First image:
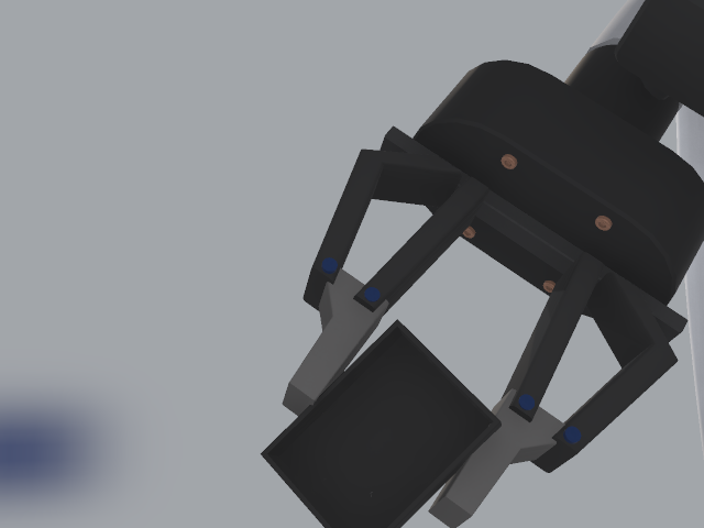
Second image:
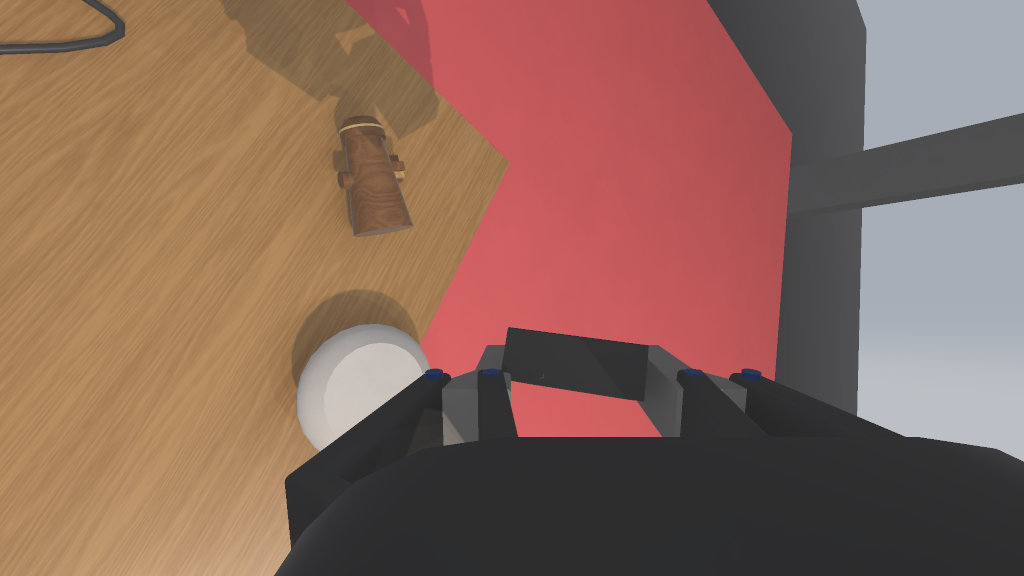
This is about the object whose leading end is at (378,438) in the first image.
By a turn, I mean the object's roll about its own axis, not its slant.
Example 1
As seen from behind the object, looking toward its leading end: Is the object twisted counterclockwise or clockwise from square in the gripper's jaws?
Counterclockwise
